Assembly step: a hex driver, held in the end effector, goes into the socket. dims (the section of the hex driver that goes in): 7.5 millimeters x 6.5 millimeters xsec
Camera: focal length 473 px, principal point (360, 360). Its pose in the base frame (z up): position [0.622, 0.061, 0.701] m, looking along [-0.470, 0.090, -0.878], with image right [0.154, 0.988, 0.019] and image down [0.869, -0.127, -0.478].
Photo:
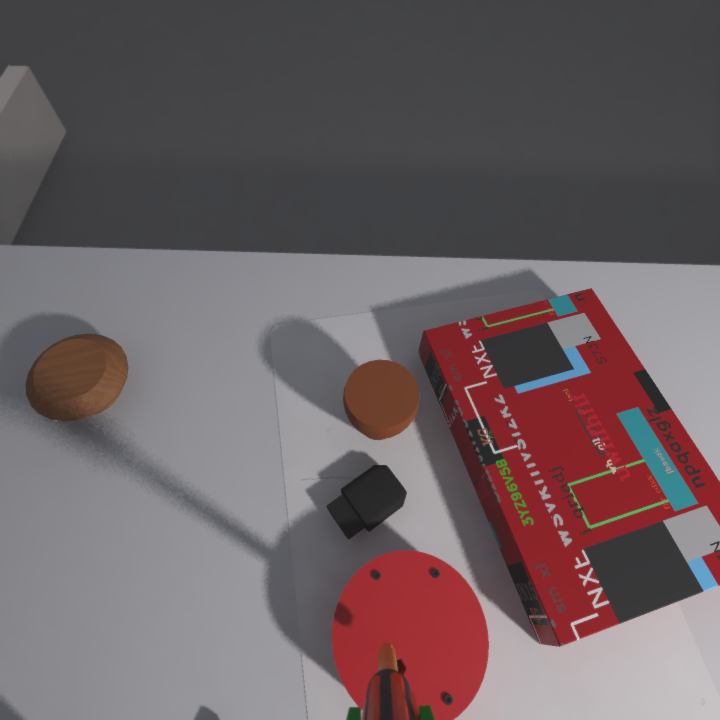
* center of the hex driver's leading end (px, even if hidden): (386, 651)
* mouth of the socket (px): (396, 668)
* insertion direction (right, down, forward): [-0.02, 0.48, 0.88]
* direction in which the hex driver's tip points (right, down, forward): [0.04, 0.36, 0.93]

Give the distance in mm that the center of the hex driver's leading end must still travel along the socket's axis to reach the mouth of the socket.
Hard to tell when looking along the axis: about 0 to 22 mm. A side view would settle it.
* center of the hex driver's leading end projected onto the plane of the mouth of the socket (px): (384, 649)
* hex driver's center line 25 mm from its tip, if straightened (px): (391, 655)

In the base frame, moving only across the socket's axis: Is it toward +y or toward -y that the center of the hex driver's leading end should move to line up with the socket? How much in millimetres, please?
4 mm +y

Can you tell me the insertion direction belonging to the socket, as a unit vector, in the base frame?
[0.00, 0.00, -1.00]

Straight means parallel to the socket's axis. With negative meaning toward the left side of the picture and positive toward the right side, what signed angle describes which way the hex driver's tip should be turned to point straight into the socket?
-3.5°

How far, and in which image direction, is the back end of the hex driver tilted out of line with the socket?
3.5° to the left

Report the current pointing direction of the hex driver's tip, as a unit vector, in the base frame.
[-0.12, 0.08, -0.99]

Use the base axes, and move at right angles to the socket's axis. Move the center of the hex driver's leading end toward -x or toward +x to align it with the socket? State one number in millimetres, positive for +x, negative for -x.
8

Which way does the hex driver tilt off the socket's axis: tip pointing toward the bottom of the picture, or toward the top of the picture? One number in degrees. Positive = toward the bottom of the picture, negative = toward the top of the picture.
-7.4

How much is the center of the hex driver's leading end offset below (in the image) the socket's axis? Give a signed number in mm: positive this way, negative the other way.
-8

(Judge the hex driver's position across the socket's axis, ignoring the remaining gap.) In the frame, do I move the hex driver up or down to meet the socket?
down
